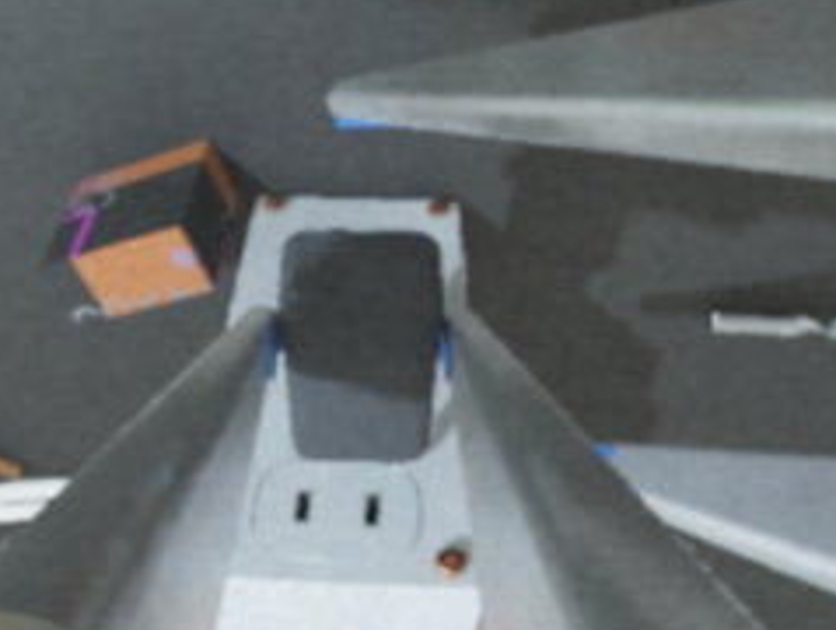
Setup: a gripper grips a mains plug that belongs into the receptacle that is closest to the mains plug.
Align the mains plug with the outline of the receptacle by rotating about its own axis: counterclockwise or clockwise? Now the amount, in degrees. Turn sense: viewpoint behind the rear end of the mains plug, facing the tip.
clockwise, 1.2°
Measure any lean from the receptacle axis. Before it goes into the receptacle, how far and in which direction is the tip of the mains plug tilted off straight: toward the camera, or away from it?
10.2° away from the camera
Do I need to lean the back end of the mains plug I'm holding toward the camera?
No.
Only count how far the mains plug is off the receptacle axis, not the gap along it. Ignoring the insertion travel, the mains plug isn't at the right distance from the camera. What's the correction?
Bring it closer to the camera.
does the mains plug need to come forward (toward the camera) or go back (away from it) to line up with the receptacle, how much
forward, 4.3 mm
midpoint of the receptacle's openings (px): (337,508)
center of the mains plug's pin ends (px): (361,469)
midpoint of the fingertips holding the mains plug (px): (361,320)
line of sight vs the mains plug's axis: 29.7°
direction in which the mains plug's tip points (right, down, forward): [0.04, 0.76, 0.65]
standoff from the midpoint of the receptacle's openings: 6.2 mm
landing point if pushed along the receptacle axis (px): (360,490)
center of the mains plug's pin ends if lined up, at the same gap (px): (337,487)
